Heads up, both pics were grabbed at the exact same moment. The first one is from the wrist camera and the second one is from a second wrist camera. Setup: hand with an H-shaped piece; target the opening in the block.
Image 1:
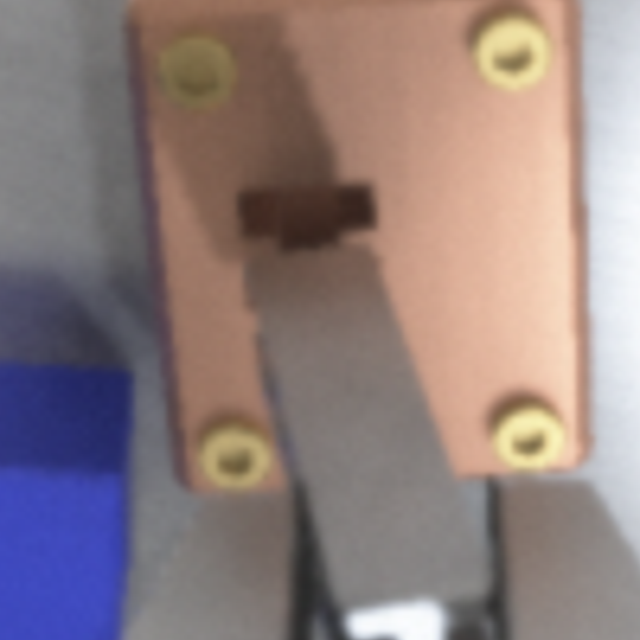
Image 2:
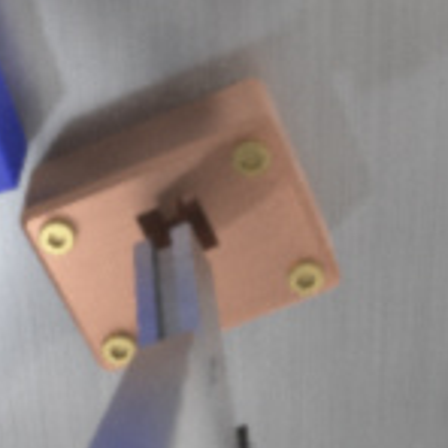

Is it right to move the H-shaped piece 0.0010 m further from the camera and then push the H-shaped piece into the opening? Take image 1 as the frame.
No. That move goes the wrong way. Swing the H-shaped piece's tail end 8° to the left, pivoting on its tip. Move the H-shaped piece 0.0010 m nearer to the camera. Then push it straight in.
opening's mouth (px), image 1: [310, 247]
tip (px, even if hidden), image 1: [311, 299]
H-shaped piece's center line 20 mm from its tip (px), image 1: [353, 438]
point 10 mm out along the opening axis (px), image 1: [310, 309]
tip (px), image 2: [172, 253]
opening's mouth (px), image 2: [177, 231]
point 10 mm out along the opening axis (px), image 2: [178, 261]
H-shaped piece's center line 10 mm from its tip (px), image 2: [176, 292]
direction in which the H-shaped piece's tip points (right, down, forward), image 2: [-0.07, -0.45, 0.89]
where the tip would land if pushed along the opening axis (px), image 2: [171, 233]
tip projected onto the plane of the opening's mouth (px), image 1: [311, 259]
